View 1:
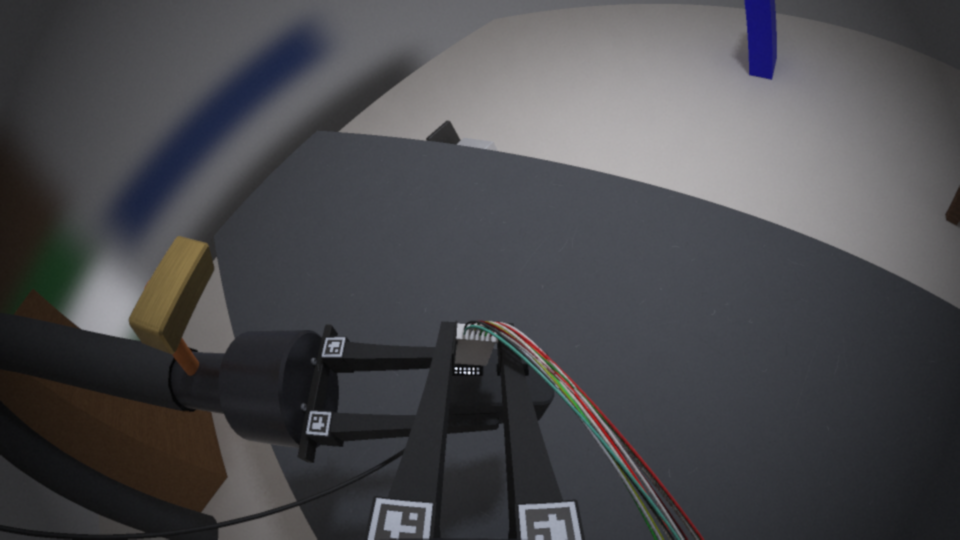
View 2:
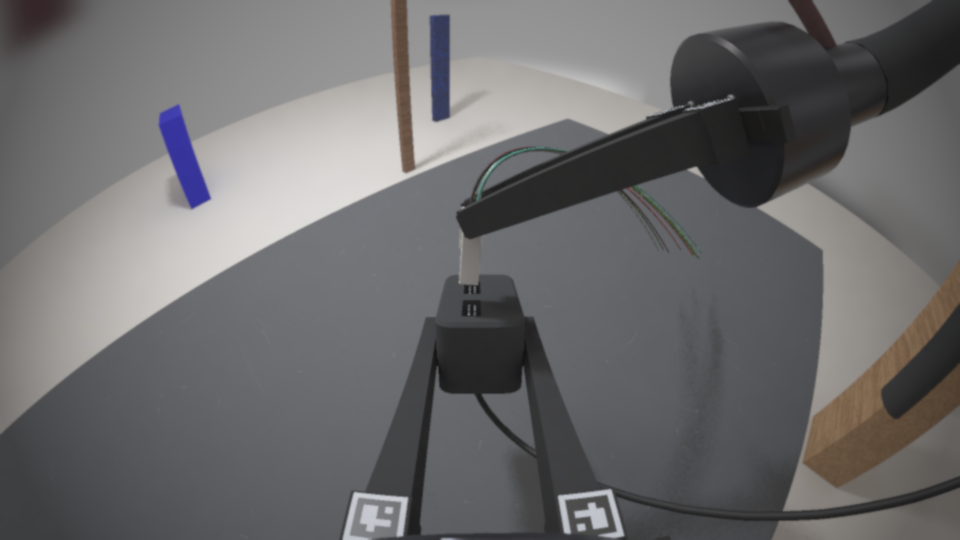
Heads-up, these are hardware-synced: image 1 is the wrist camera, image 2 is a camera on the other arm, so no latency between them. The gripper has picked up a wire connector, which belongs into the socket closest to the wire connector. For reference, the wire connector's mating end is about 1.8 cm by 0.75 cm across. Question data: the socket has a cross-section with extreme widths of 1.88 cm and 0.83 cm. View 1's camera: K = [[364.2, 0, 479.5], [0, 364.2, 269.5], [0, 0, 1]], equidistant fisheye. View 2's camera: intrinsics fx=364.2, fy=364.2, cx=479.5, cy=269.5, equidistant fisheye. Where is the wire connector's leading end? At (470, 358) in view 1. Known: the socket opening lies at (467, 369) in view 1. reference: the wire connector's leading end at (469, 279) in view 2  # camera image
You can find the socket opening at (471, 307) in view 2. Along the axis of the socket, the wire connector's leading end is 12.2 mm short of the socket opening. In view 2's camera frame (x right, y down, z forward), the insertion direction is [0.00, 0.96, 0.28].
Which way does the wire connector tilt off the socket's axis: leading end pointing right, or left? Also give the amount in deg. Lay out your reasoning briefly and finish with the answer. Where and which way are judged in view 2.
Leading end at (469, 279)
10 mm back along its center line: (471, 256)
If it were straight, that would be at (469, 256)
The difference has a component of 1.8 px right
At about 2.42 px/mm, that's 1.8 / 2.42 = 0.7 mm
Its rear end leans asin(0.7 / 10) = 4° that way, so its leading end points left
So: left, 4°
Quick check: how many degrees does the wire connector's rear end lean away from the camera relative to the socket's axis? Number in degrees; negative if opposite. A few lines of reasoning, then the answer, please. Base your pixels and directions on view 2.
If it were straight, the wire connector would be seen about 72° from end-on
It's seen about 76° from end-on
Its rear end leans 76 - 72 = 4° away from the camera, so its leading end points toward the camera
So: +4
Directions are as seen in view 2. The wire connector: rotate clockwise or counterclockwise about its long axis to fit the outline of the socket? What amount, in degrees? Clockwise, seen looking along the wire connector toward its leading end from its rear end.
counterclockwise, 2°
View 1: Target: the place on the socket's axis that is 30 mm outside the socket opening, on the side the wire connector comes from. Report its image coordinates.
(469, 342)
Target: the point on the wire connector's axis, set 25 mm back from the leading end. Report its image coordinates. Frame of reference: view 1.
(476, 337)
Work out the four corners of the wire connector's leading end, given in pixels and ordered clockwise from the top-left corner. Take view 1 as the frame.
(454, 350), (486, 353), (486, 365), (453, 363)
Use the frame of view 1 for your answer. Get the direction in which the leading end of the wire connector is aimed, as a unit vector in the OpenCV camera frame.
[-0.13, 0.61, 0.78]
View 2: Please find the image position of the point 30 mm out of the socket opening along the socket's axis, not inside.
(470, 238)
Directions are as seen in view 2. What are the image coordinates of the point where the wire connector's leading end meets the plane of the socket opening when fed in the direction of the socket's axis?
(469, 306)
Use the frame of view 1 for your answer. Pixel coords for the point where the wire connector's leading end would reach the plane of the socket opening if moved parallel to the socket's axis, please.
(469, 368)
